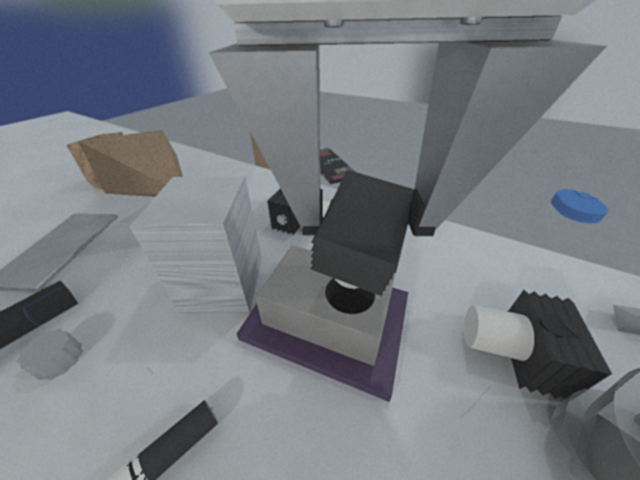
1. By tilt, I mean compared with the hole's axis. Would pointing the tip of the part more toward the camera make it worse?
No
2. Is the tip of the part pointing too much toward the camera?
No
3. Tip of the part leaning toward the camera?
No
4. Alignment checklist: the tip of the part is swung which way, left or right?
left
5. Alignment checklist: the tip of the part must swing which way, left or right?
right
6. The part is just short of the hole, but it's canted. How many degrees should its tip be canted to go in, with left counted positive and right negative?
-5°
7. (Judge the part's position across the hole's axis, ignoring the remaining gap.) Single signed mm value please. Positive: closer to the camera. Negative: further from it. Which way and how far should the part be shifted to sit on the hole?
6.6
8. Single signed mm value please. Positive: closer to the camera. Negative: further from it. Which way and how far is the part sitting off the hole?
-6.6
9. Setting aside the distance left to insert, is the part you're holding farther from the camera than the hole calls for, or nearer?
Farther
